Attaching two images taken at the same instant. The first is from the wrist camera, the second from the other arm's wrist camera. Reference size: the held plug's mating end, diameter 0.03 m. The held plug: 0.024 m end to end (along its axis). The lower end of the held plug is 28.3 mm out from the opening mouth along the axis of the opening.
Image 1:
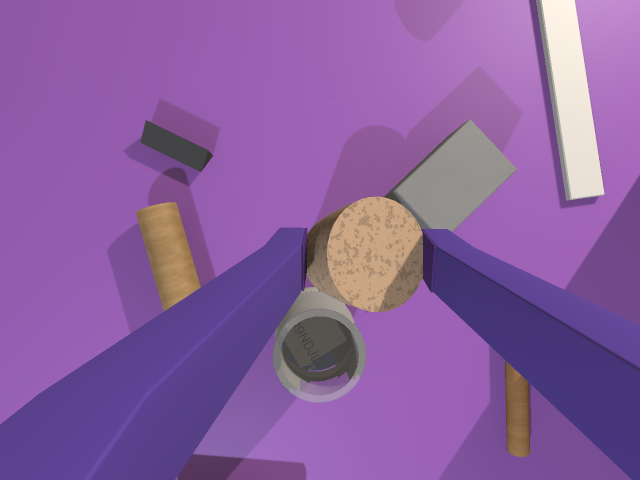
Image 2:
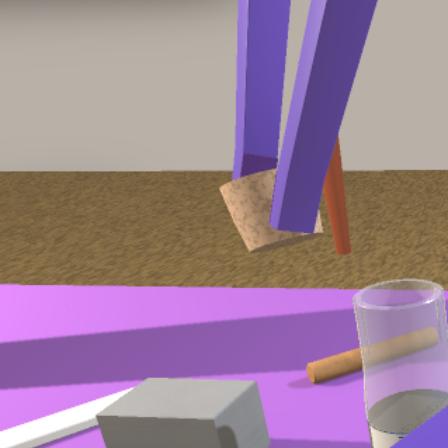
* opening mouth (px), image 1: [319, 355]
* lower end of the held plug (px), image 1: [340, 255]
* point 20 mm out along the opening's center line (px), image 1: [322, 369]
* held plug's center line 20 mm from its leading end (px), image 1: [371, 254]
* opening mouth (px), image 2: [398, 293]
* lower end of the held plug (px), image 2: [287, 242]
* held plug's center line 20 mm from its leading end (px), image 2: [268, 189]
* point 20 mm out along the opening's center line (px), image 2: [392, 245]
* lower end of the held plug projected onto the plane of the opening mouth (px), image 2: [300, 313]
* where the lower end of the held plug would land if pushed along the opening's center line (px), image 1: [333, 255]
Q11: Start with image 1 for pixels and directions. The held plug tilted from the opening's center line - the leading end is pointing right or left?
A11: left
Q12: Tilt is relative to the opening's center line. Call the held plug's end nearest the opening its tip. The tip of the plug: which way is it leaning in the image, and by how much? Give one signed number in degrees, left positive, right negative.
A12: 21.7°
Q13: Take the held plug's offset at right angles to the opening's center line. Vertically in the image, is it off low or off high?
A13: High
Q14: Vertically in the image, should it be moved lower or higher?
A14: Lower
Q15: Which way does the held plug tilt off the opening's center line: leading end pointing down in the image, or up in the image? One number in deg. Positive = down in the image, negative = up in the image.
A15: 1.5
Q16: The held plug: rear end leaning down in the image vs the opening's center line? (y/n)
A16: no
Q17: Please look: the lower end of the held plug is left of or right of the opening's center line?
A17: right
